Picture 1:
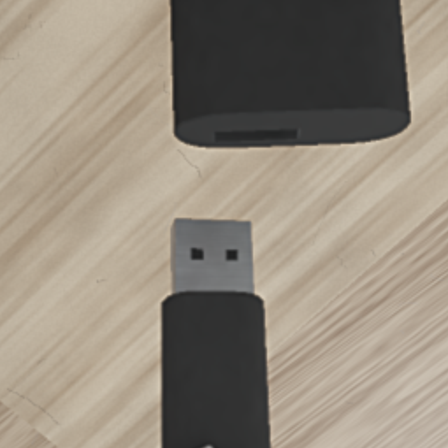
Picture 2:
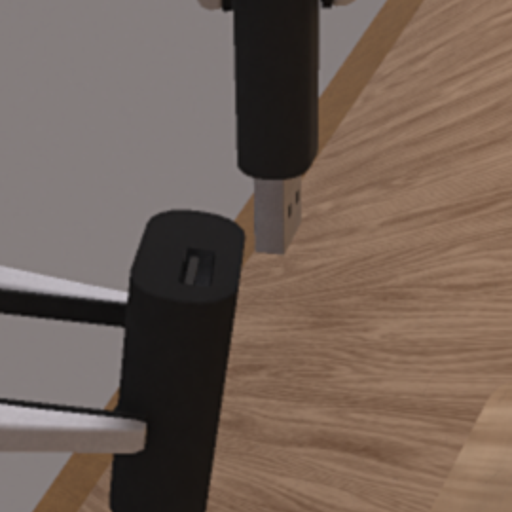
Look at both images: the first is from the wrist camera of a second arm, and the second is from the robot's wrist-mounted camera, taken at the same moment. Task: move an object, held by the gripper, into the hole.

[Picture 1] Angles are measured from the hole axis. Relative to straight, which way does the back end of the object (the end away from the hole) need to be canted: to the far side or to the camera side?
Far side

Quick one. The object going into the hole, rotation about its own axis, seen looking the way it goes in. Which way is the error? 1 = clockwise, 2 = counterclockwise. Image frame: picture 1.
1

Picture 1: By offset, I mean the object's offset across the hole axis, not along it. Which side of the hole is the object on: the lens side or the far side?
the far side

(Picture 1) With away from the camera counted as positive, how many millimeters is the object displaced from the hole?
11.6 mm

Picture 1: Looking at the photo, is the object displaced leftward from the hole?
Yes
